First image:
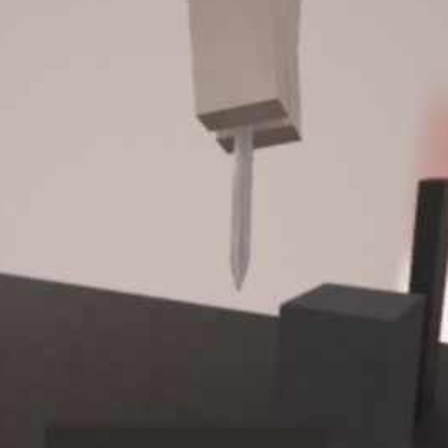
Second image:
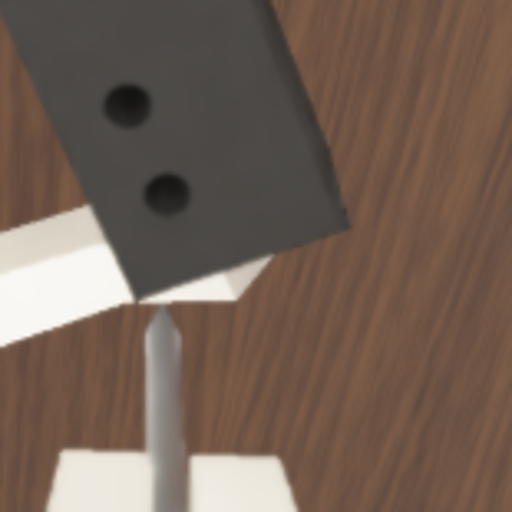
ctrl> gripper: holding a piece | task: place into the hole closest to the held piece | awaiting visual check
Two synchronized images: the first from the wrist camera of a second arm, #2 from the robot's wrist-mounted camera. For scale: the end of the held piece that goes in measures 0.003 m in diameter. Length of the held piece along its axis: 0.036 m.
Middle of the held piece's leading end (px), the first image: (238, 290)
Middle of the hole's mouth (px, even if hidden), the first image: (238, 424)
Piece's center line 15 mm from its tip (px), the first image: (241, 197)
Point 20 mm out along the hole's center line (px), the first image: (234, 292)
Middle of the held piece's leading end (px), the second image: (161, 305)
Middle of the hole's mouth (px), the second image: (167, 194)
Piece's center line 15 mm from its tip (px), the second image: (164, 414)
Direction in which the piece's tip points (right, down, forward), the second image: [0.03, -0.46, 0.89]
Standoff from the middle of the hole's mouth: 20 mm
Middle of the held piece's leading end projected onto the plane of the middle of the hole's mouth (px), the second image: (158, 202)
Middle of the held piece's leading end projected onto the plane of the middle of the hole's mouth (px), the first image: (242, 424)

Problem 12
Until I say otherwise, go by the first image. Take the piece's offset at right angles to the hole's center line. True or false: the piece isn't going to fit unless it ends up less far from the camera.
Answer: False

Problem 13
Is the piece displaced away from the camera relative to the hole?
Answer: No

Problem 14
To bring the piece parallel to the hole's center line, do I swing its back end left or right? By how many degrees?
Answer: Left, 3.7°

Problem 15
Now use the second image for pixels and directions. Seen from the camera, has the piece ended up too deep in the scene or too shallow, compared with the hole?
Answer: Too deep

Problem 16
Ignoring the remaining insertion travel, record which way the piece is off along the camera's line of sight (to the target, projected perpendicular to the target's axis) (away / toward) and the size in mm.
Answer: Away, 1 mm

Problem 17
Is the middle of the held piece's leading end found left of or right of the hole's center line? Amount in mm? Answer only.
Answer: Left, 1 mm

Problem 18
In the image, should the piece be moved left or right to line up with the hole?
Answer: Right
